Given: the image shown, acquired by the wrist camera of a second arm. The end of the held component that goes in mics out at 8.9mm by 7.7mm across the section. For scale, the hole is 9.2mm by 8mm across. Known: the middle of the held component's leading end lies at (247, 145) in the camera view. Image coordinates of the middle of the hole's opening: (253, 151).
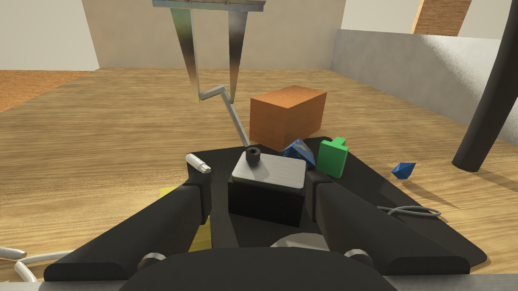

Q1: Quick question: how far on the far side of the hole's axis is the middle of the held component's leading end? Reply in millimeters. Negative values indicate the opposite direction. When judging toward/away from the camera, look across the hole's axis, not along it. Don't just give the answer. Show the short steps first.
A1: Leading end at (247, 145), hole at (253, 151)
Gap along the axis ≈ 3.7 mm
Pushed straight in, it lands at (247, 147)
Its miss has a component of 3.4 px to the far side
Scale that way ≈ 0.44 px/mm
Offset = 3.4 / 0.44 = 7.7 mm
Final answer: 7.7
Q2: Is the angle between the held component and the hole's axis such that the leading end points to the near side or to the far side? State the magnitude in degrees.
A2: 7° to the near side
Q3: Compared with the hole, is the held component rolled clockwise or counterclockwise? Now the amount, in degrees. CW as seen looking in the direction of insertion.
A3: Can't tell exactly from this view: somewhere between 21° clockwise and 37° counterclockwise. I'd look again from closer, or from another side.
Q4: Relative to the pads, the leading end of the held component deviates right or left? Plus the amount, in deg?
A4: 23° right
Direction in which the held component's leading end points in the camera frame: [0.36, 0.83, 0.42]
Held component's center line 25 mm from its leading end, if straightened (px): (247, 128)
